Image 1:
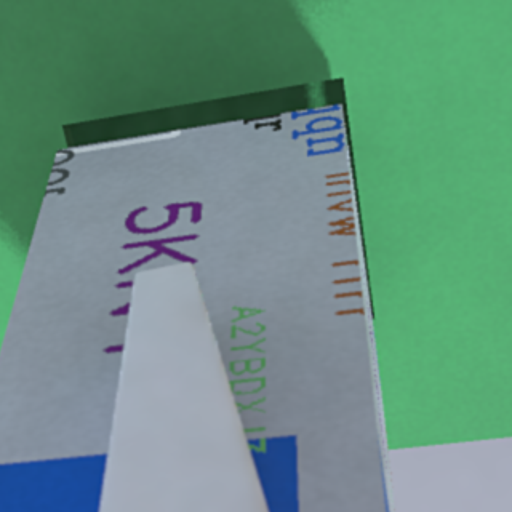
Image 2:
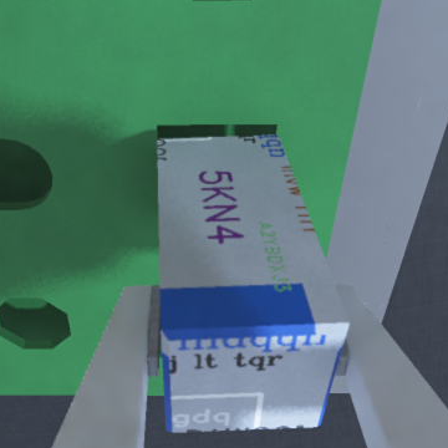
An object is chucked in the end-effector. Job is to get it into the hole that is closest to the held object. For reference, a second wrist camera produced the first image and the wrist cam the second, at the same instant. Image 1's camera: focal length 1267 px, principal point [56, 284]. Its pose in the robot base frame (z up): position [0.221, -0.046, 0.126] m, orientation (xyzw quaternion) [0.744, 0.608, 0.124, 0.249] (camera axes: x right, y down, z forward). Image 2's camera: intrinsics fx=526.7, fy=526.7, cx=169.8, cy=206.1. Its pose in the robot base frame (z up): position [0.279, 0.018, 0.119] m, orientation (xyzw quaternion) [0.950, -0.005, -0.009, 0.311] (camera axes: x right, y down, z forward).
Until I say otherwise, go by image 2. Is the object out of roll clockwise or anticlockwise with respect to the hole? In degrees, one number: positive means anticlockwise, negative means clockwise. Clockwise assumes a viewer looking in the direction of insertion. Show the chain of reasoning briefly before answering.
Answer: Across its tip, its midline runs from [163, 185] to [267, 181]
Matched to the hole, that would run from [163, 185] to [267, 182]
So it's rolled about 1° anticlockwise
=> 1
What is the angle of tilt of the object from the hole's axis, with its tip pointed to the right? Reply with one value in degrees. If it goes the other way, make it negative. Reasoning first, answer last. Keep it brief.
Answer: Tip at [215, 183]
50 mm back along its center line: [241, 339]
If it were straight, that would be at [230, 334]
The difference has a component of 10.6 px to the right
At about 5.44 px/mm, that's 10.6 / 5.44 = 1.9 mm
Its rear end leans asin(1.9 / 50) = 2° that way, so its tip points to the left
=> -2
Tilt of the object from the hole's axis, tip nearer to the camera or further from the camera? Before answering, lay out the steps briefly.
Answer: Tip at [215, 183]
50 mm back along its center line: [241, 339]
If it were straight, that would be at [230, 334]
The difference has a component of 5.8 px further from the camera
At about 3.56 px/mm, that's 5.8 / 3.56 = 1.6 mm
Its rear end leans asin(1.6 / 50) = 2° that way, so its tip points nearer to the camera
=> Nearer
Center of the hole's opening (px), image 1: [222, 224]
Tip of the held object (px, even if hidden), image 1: [221, 241]
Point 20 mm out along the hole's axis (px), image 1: [221, 322]
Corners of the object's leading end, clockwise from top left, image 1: [72, 152], [330, 111], [362, 326], [127, 353]
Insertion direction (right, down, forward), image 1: [0.12, -0.52, 0.85]
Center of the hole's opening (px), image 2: [214, 175]
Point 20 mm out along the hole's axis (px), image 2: [219, 221]
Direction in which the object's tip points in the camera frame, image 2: [-0.03, -0.61, 0.79]
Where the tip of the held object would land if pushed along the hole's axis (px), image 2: [214, 175]
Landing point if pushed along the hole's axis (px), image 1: [221, 224]
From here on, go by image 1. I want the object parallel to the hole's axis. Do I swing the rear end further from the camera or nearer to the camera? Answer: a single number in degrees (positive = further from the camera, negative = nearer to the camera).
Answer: -3
